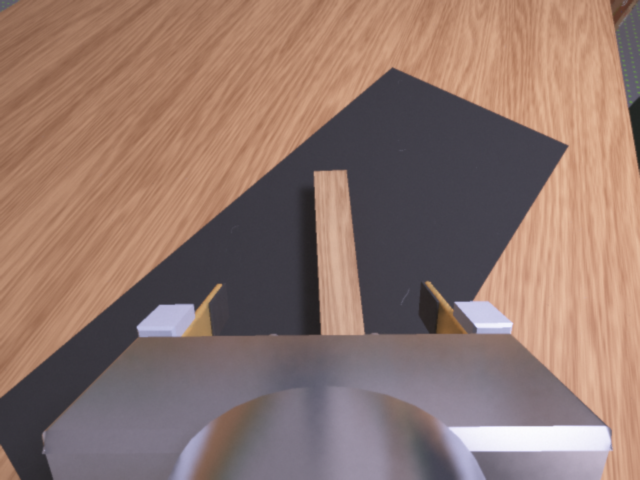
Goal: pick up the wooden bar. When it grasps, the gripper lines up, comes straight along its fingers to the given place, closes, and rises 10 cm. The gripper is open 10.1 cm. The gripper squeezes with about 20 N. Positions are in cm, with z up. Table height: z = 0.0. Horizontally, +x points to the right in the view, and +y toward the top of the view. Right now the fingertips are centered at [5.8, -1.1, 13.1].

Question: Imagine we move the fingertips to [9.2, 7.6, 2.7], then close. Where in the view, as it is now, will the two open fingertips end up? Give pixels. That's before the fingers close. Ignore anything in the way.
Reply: [305, 247] and [412, 246]

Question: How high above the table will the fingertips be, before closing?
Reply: 2.7 cm

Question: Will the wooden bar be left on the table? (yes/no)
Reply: no

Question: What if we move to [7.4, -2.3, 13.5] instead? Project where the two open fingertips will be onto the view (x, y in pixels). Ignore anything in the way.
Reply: [255, 321] and [458, 319]

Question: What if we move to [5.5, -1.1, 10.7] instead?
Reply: [233, 313] and [404, 311]

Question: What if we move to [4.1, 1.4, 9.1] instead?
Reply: [223, 283] and [372, 281]

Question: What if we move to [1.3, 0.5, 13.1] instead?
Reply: [151, 271] and [333, 269]

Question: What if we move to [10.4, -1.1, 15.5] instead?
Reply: [312, 282] and [534, 279]

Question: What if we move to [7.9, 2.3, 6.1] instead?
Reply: [285, 286] and [416, 285]

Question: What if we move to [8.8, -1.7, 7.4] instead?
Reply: [293, 336] and [443, 335]

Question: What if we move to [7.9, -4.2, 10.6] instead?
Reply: [270, 369] and [456, 367]
